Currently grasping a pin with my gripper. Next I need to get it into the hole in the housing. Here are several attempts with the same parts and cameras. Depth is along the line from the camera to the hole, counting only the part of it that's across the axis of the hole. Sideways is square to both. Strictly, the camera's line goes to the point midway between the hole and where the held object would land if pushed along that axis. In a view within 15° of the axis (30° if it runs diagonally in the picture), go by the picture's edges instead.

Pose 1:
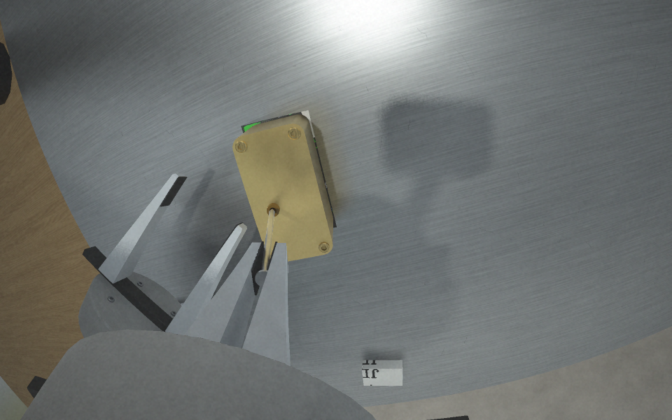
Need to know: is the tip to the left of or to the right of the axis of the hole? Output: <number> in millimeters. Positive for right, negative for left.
-0.6

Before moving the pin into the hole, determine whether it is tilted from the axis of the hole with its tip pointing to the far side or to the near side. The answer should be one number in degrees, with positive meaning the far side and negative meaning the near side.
6

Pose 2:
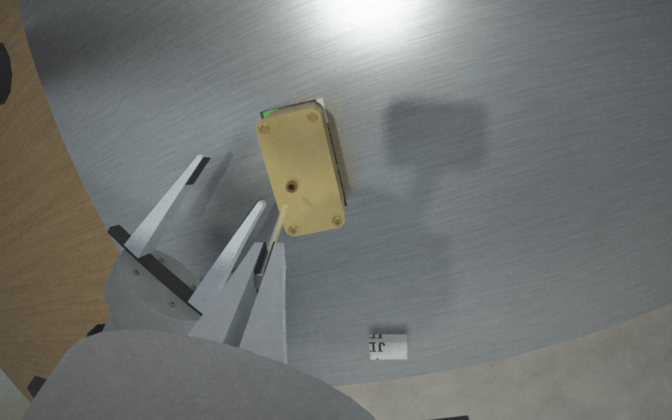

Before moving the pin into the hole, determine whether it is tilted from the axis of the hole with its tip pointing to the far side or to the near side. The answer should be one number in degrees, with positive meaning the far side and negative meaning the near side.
0

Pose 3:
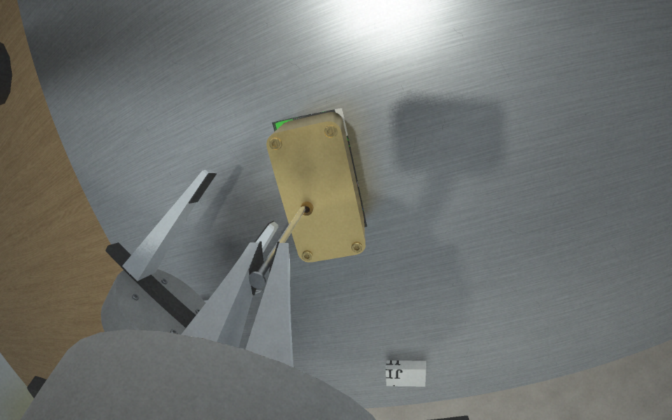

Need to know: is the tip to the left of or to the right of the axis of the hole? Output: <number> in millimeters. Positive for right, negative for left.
-1.5

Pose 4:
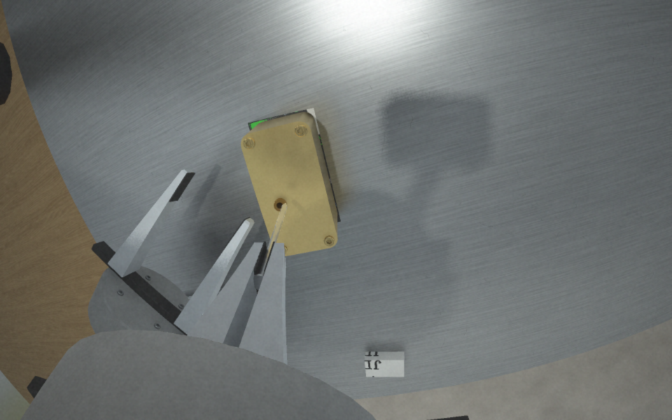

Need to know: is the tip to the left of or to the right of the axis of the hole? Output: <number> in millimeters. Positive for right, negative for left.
2.8

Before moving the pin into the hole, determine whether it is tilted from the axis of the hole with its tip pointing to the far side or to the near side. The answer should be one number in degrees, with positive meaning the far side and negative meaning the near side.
0

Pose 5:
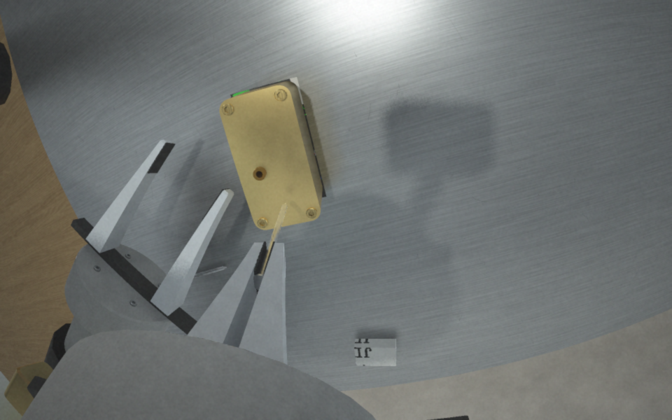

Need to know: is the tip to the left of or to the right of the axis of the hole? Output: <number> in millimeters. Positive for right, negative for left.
20.5

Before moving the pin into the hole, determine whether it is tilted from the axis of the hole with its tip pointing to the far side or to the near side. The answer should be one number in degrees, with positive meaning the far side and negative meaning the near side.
0

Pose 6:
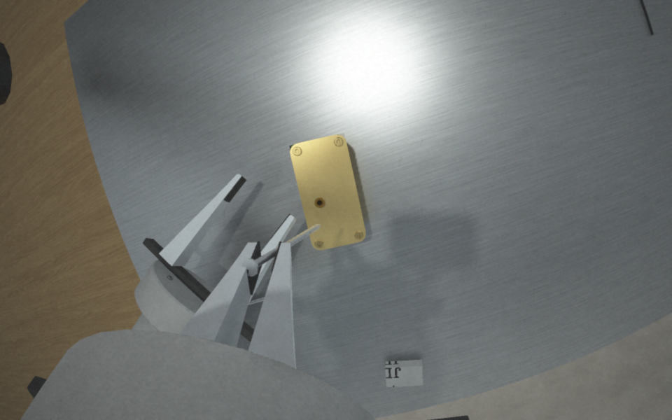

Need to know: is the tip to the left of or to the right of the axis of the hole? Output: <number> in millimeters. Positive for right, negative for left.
3.0

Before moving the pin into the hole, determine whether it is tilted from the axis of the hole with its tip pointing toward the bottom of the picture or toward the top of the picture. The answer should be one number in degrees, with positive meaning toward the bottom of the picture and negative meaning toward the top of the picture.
0

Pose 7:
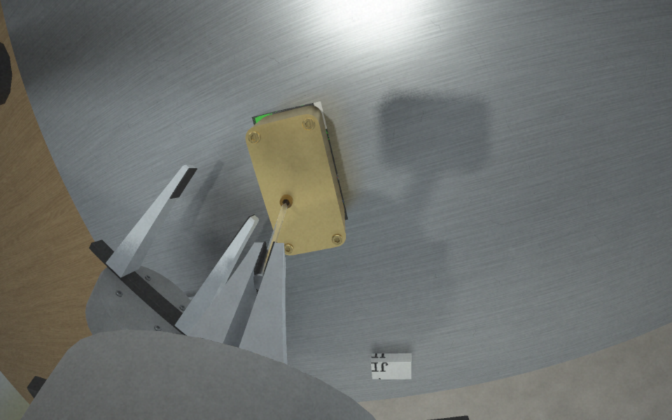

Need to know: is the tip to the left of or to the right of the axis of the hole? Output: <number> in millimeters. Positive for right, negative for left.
0.0

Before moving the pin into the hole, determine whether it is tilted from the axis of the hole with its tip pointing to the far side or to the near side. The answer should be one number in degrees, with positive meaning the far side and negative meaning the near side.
0

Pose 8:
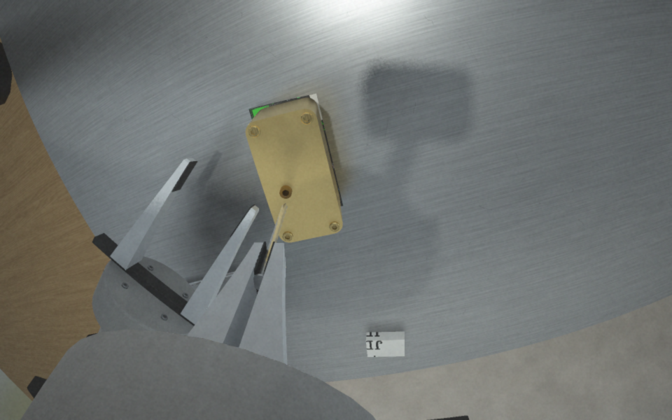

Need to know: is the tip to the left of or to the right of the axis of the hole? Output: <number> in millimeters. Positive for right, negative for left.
1.2

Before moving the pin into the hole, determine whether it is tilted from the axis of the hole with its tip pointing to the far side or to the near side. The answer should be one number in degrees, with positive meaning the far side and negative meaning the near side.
3
